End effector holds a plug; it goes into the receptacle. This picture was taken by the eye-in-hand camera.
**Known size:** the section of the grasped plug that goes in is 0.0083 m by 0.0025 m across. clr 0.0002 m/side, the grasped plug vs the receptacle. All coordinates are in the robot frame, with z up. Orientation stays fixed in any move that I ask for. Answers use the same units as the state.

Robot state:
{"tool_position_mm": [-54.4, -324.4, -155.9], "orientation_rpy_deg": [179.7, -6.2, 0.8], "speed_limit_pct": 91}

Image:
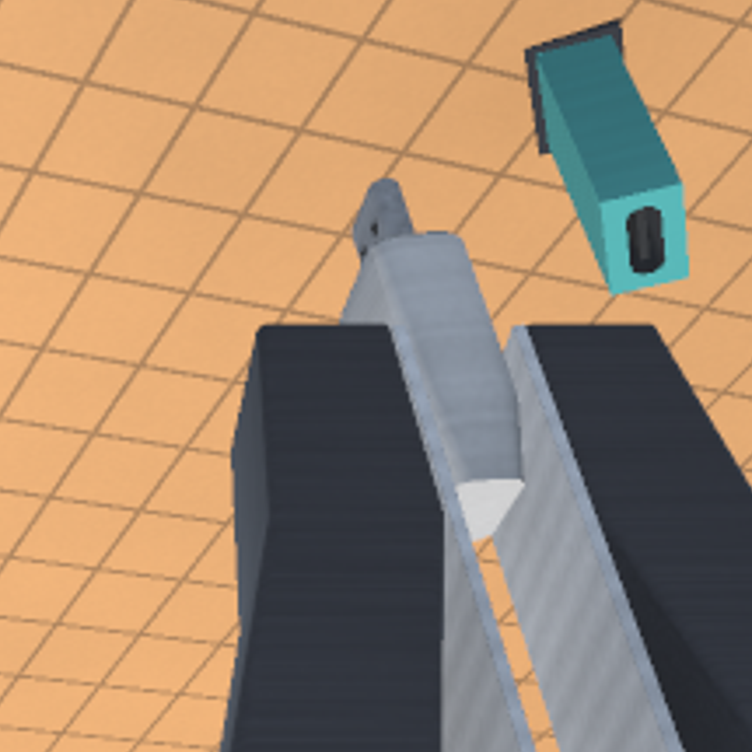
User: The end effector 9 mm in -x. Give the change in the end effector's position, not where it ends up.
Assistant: [-9.0, 0.0, 0.0]
